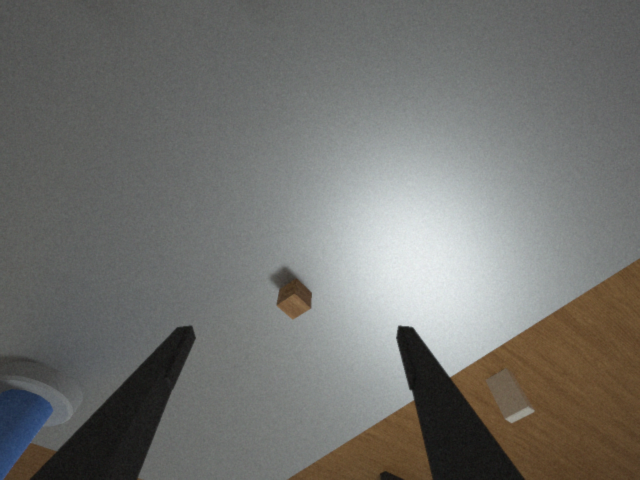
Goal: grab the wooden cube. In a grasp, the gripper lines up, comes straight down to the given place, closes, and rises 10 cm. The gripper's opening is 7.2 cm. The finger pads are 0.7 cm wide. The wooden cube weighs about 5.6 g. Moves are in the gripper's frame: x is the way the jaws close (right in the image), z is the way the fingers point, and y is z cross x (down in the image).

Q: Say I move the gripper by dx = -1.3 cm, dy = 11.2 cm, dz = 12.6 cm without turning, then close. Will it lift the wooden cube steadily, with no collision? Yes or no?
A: No

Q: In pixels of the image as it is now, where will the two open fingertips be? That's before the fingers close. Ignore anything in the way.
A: (256, 315) and (338, 315)

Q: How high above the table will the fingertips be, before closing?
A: 1.8 cm
